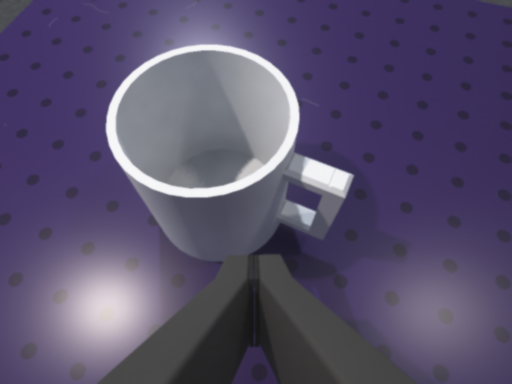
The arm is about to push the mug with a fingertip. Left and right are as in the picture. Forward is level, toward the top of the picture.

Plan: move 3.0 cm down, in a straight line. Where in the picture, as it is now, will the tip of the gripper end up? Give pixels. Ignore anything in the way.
[254, 299]

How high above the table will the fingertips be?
4.3 cm

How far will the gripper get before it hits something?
All the way

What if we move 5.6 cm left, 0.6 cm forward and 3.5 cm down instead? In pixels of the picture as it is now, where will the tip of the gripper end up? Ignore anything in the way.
[134, 288]

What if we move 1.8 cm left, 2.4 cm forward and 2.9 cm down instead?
[217, 246]

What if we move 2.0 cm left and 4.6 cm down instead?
[212, 305]

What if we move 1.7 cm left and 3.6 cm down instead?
[216, 302]

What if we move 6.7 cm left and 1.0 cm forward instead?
[79, 257]

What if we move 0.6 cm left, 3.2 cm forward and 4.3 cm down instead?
[242, 240]

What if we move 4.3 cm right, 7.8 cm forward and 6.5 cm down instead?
[321, 182]
